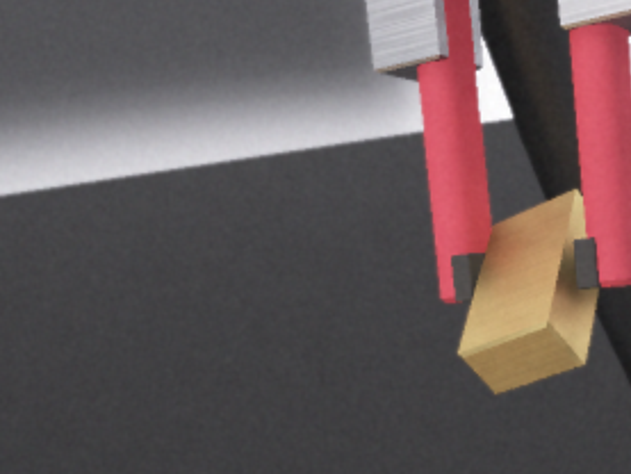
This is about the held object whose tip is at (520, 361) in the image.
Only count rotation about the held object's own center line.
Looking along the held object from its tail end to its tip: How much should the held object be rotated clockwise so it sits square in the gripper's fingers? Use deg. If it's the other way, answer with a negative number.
-11.5
